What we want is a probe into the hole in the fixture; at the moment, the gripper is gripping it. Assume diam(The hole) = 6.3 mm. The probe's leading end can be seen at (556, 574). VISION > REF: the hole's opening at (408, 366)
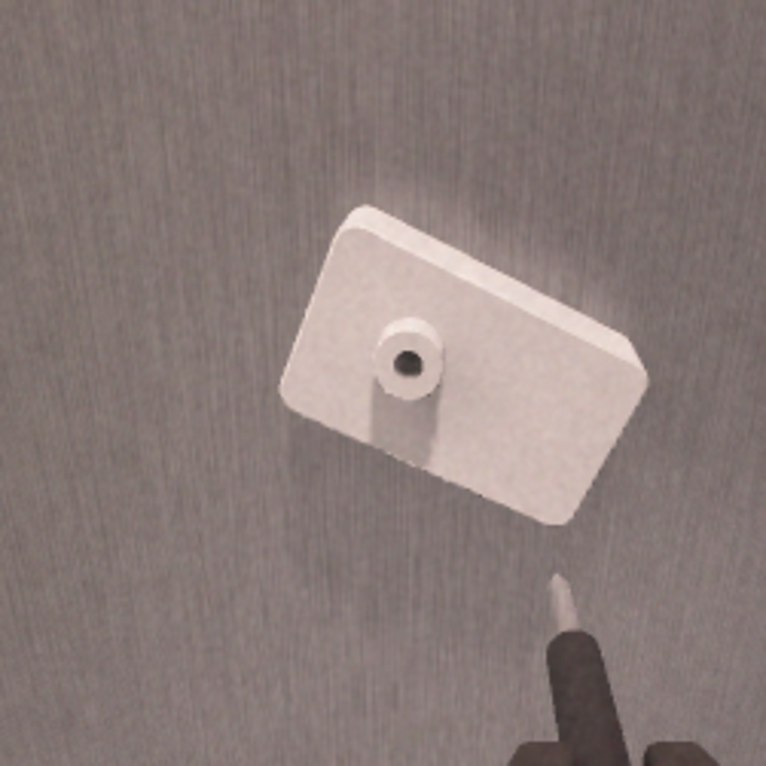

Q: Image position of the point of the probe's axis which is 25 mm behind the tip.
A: (568, 632)
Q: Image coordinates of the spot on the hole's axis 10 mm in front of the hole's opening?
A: (405, 379)
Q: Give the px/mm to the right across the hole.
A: 4.7
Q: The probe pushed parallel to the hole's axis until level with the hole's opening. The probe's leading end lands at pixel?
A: (542, 493)
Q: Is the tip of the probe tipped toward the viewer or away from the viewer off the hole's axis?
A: away
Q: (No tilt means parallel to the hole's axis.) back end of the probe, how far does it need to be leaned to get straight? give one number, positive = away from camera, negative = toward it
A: +4°
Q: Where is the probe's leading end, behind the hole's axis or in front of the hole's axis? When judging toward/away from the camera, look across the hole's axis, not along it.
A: behind
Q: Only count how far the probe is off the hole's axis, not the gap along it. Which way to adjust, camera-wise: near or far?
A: Near.
